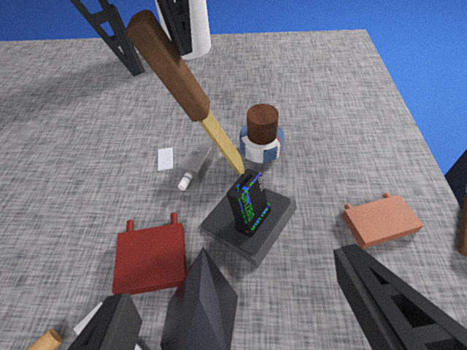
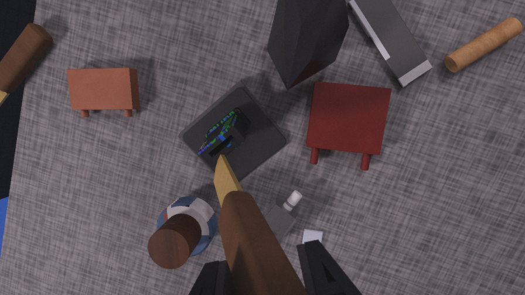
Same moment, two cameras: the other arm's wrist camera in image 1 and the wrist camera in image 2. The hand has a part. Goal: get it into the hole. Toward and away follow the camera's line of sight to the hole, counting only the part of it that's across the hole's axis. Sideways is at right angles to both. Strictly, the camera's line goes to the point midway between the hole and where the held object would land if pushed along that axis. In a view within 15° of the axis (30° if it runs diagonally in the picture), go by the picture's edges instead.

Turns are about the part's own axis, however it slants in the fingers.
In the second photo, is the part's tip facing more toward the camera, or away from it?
Away
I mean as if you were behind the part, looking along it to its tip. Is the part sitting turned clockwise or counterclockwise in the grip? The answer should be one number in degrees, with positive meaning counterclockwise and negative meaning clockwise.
-29.7
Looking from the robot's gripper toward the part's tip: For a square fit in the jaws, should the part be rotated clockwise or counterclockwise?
Counterclockwise
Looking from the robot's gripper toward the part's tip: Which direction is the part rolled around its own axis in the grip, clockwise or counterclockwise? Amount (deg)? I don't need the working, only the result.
29.7 degrees clockwise
